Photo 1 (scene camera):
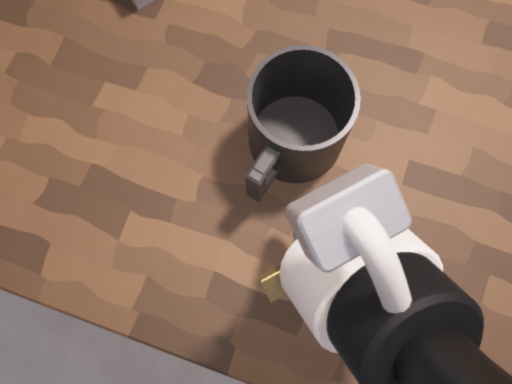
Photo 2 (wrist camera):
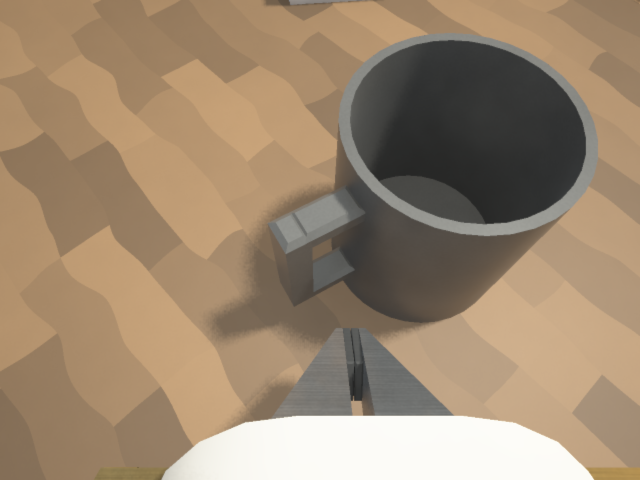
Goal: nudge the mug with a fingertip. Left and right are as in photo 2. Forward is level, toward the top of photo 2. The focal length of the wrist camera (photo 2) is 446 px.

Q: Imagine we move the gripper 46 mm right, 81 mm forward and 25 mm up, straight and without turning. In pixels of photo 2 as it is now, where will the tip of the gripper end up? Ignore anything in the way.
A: (479, 96)

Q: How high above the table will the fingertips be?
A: 74 mm

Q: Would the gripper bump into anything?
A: Yes.

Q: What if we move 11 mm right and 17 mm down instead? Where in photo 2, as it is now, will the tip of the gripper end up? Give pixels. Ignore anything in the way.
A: (378, 356)

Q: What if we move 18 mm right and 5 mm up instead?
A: (410, 341)
